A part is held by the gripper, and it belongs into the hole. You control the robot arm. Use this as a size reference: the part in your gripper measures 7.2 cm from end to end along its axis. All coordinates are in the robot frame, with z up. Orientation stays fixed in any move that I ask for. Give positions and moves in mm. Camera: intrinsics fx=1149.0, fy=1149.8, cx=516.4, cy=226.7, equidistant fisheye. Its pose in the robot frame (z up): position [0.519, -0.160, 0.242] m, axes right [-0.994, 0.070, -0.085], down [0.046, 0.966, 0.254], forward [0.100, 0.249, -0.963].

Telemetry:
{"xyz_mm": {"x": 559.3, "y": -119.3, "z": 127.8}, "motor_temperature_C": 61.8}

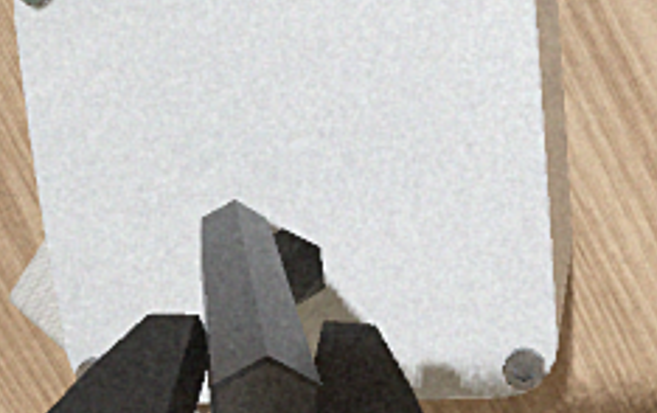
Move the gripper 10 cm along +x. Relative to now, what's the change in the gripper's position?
{"x": 100.0, "y": 0.0, "z": 0.0}
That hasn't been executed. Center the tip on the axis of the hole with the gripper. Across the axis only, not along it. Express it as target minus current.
{"x": -4.5, "y": 8.6, "z": 0.0}
